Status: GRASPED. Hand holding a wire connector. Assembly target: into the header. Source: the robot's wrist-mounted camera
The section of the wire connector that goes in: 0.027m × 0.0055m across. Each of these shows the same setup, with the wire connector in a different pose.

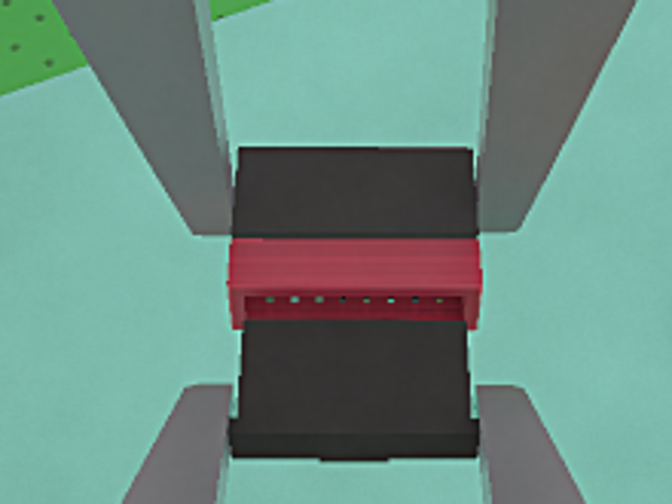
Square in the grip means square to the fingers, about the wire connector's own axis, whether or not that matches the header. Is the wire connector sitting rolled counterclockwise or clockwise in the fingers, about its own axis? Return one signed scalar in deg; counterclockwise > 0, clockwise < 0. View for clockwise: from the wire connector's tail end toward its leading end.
0

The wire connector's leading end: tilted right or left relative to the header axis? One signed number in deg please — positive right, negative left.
0
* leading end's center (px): [354, 331]
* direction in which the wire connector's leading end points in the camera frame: [0.00, -0.74, 0.67]

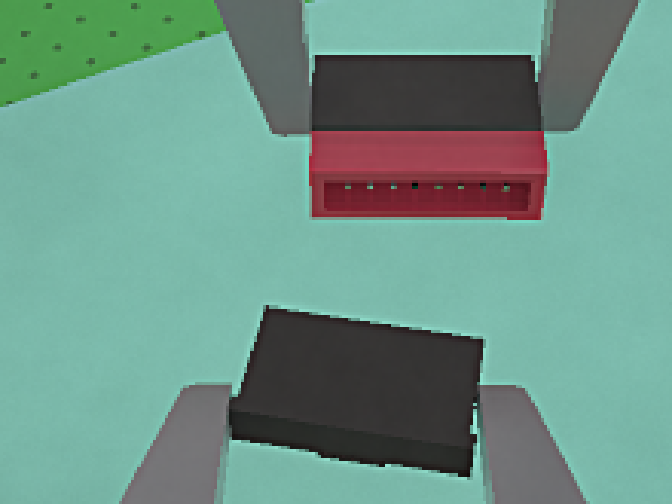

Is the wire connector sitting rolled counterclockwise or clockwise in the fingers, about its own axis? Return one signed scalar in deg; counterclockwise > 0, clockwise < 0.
0

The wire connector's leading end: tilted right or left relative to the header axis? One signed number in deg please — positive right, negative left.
10
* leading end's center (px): [373, 334]
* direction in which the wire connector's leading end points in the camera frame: [0.18, -0.69, 0.70]

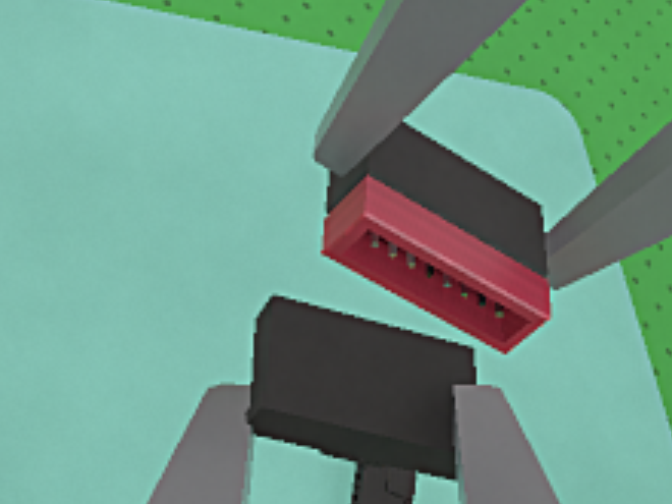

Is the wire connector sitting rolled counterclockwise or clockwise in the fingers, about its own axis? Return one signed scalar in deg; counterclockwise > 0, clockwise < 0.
-24

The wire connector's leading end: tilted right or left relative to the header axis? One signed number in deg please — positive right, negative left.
-2
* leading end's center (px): [366, 331]
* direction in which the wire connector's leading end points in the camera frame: [0.00, -0.74, 0.67]

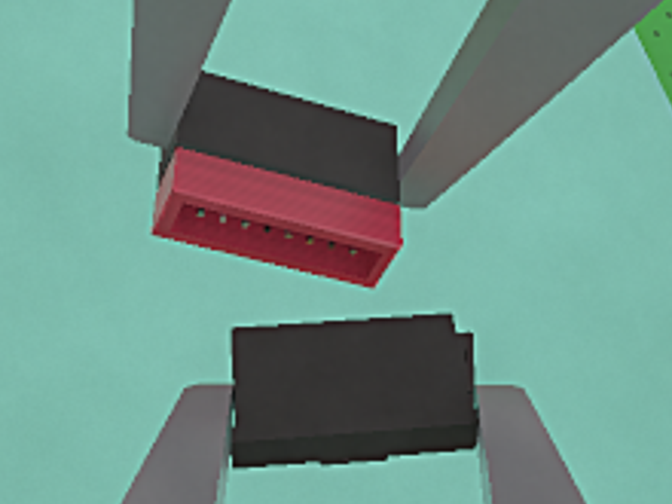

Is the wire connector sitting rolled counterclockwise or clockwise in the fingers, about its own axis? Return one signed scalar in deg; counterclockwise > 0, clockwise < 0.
-3

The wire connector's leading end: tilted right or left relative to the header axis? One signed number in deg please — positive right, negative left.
-6
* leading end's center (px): [341, 331]
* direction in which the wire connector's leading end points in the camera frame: [-0.12, -0.74, 0.67]

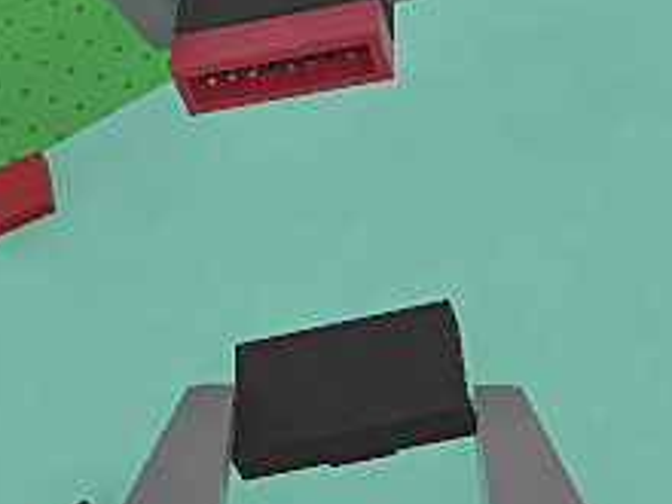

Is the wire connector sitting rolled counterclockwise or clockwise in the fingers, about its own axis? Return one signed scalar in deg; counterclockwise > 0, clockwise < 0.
16

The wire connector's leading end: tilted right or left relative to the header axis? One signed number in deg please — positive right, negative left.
-4
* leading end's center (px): [346, 333]
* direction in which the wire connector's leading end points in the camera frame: [-0.06, -0.71, 0.70]

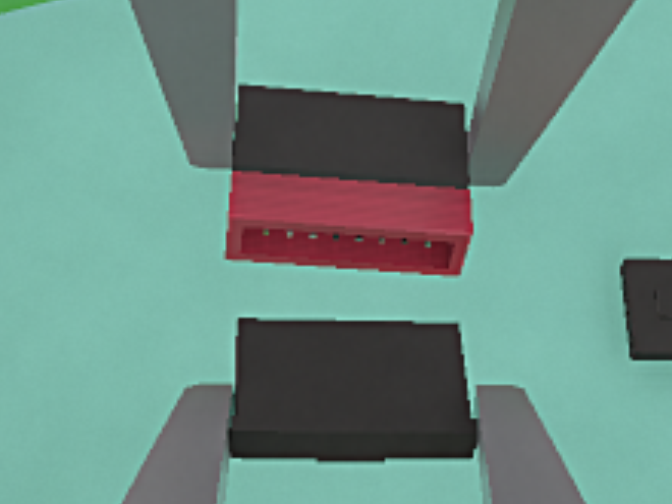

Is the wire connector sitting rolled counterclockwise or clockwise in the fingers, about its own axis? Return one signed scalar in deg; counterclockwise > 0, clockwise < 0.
-6

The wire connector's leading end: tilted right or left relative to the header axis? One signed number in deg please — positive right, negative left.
-4
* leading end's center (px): [346, 332]
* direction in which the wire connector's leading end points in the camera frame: [-0.06, -0.73, 0.68]
